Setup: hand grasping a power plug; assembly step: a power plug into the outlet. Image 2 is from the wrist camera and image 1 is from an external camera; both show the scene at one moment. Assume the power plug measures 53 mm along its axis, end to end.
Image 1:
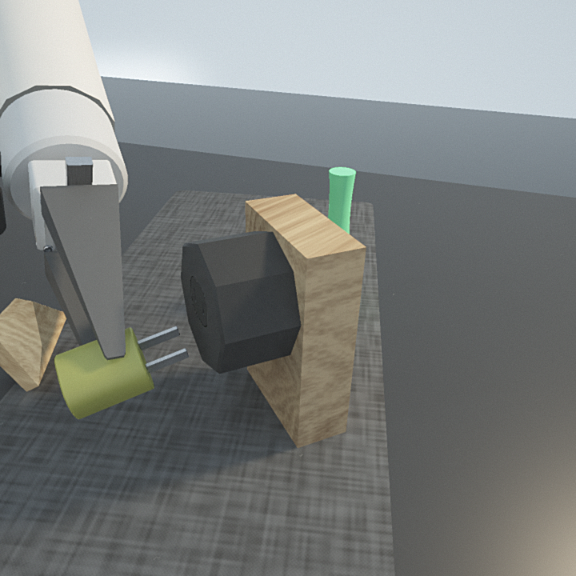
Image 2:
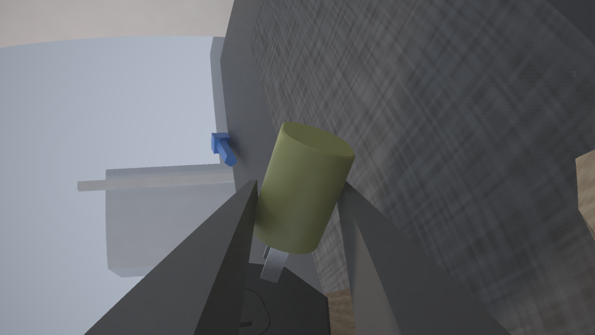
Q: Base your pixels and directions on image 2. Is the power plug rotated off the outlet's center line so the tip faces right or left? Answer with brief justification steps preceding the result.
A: Tip at [269, 269]
50 mm back along its center line: [314, 146]
If it were straight, that would be at [279, 141]
The difference has a component of 35.8 px right
At about 3.22 px/mm, that's 35.8 / 3.22 = 11.1 mm
Its tail end leans asin(11.1 / 50) = 13° that way, so its tip points left
Final answer: left
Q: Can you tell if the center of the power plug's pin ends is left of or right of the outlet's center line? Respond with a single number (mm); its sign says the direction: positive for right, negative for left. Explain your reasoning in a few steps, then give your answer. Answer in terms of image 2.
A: Tip at [269, 269], outlet at [239, 311]
Gap along the axis ≈ 10.9 mm
Pushed straight in, it lands at [268, 290]
Its miss has a component of 28.4 px right
Scale that way ≈ 2.65 px/mm
Offset = 28.4 / 2.65 = 10.7 mm
Final answer: 10.7
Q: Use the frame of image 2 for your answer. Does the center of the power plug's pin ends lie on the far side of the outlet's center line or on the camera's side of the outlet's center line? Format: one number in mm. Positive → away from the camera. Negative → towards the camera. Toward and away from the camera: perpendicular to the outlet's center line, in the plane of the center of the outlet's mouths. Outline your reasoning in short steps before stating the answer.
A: Image 2: tip at [269, 269], outlet at [239, 311]
Image 1: tip at [183, 341], outlet at [198, 301]
Let g be the gap along the axis, d the offset away from image 2's camera, and s the offset to the right in image 2
s ≈ 10.7 mm
In image 2 it looks 16.0 mm out along the axis: 0.68 g + 0.73 d - 0.05 s = 16.0
In image 1 it looks 10.7 mm out along the axis: 0.97 g - 0.15 d + 0.17 s = 10.7
Solving: g = 11.1 mm, d = 12.3 mm
Final answer: 12.3
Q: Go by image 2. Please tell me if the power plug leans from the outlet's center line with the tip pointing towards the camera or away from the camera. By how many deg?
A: towards, 1 degree
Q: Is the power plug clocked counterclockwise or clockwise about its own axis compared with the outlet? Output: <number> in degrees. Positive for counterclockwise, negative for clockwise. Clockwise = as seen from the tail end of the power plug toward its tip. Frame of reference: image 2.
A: -22
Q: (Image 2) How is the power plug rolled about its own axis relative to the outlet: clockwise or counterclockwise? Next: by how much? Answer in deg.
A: clockwise, 22 degrees
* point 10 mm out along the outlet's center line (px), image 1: [177, 305]
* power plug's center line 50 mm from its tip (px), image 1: [74, 384]
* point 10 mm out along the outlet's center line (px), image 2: [238, 292]
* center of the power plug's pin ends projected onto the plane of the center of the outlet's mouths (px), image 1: [206, 336]
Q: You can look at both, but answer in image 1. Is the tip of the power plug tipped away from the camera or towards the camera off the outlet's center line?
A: towards
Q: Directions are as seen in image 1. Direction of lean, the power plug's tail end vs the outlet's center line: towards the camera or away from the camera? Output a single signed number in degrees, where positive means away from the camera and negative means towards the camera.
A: 9
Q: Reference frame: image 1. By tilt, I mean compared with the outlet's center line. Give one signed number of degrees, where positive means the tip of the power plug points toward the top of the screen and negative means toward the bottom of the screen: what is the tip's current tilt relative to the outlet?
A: 9
